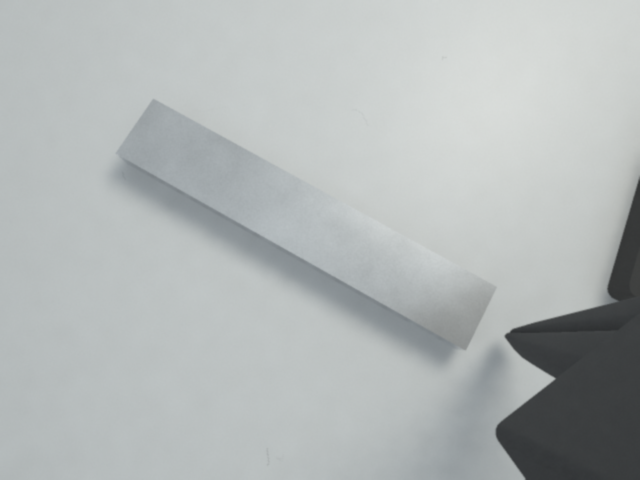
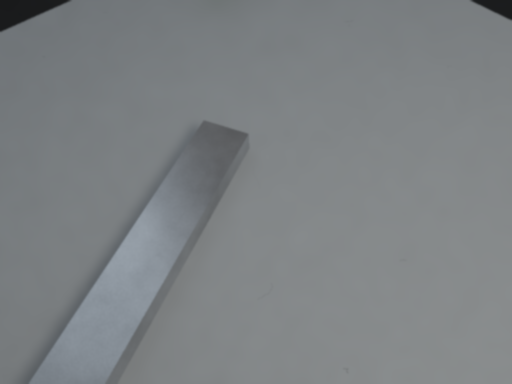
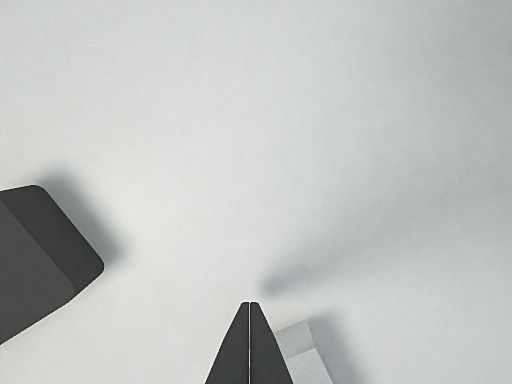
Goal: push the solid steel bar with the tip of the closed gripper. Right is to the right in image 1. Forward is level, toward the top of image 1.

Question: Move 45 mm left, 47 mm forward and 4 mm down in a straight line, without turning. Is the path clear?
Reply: No.
